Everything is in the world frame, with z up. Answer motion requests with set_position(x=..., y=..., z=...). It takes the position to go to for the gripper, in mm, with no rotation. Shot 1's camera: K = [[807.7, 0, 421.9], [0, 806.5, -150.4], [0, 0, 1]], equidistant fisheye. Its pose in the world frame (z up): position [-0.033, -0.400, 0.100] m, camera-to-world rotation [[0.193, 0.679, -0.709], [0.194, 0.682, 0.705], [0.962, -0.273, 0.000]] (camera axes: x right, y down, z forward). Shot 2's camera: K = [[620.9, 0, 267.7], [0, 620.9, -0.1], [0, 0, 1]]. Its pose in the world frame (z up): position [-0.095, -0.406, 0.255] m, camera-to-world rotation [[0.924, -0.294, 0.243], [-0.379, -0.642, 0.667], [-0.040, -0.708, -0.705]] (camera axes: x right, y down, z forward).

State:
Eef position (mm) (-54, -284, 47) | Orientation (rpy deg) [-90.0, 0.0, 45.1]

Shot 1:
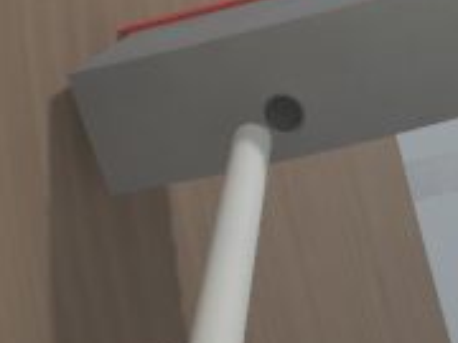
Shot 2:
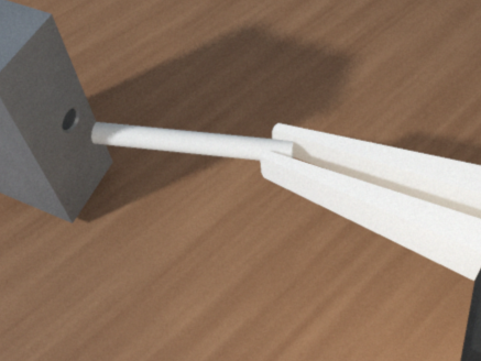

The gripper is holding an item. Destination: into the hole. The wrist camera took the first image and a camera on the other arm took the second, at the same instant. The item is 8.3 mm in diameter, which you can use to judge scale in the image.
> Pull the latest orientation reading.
[-90.0, 0.0, 45.1]
